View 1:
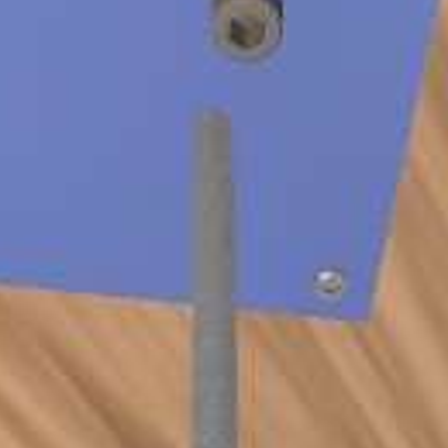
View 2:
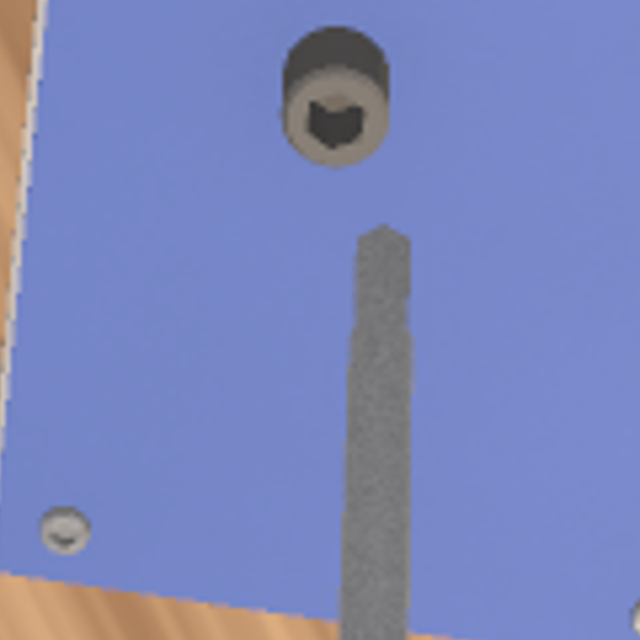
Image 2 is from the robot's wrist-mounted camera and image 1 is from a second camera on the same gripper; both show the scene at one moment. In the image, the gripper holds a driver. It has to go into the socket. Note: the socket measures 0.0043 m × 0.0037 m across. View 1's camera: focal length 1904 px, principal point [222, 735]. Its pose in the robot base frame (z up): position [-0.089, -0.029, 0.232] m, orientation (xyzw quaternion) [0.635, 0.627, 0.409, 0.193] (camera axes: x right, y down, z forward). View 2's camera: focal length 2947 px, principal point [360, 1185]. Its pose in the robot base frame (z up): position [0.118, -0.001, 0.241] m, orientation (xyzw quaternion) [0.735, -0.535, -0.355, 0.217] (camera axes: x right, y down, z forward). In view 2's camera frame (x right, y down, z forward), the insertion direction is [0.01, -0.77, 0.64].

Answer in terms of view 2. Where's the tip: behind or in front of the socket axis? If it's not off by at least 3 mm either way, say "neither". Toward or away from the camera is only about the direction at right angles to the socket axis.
neither
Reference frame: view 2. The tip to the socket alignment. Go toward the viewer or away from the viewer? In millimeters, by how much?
1 mm away
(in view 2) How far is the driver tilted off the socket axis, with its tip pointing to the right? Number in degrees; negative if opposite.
1
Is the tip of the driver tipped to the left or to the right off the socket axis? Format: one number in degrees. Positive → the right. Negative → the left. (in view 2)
1
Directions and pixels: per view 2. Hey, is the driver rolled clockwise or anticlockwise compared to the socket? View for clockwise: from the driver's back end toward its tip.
anticlockwise
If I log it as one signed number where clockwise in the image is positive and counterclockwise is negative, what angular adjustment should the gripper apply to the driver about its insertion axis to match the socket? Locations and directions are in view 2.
9°
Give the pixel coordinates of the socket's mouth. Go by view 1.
[247, 31]
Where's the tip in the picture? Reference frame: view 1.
[214, 126]
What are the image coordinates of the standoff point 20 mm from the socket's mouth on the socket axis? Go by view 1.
[247, 141]
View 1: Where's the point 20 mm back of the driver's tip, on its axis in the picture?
[214, 248]
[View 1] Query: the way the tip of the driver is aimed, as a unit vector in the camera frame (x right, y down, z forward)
[0.00, -0.76, 0.65]
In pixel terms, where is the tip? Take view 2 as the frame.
[383, 249]
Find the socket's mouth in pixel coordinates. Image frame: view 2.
[335, 121]
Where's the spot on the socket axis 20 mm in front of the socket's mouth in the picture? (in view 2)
[331, 291]
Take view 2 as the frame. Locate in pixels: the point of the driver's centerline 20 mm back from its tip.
[378, 440]
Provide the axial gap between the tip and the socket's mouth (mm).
16
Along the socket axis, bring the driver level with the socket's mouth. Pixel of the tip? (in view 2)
[383, 113]
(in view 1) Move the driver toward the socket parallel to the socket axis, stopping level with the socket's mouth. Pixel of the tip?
[216, 38]
